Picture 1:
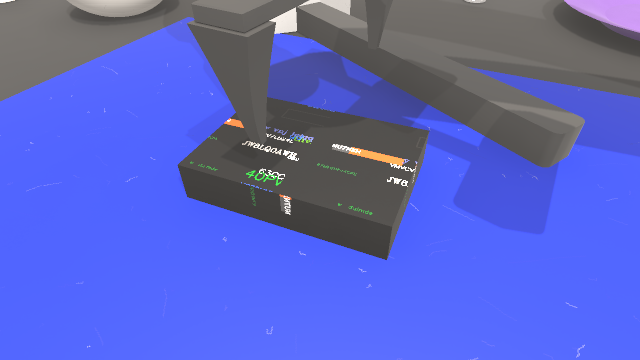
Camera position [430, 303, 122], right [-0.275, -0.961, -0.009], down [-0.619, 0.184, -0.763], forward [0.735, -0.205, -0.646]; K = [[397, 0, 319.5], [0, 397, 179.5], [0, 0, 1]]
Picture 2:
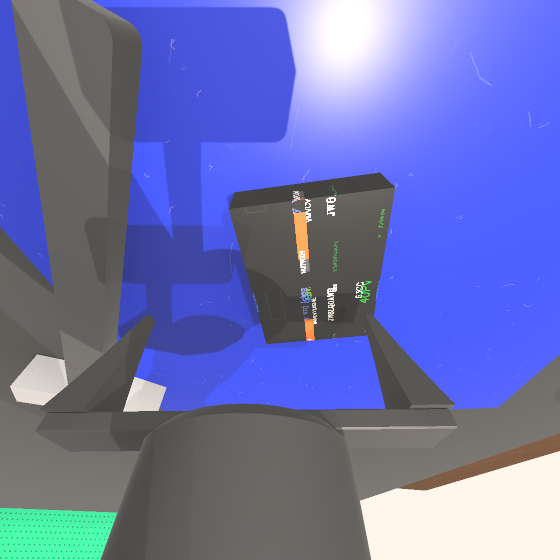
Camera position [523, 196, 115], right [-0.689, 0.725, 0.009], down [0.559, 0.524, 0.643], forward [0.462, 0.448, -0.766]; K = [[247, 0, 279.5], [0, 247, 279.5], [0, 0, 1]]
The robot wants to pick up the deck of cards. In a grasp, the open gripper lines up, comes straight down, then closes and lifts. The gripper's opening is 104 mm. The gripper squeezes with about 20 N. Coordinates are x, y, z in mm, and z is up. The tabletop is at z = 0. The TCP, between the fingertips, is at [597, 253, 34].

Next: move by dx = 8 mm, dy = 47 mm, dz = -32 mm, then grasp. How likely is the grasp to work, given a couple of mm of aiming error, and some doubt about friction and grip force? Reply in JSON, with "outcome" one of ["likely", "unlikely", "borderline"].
{"outcome": "borderline"}
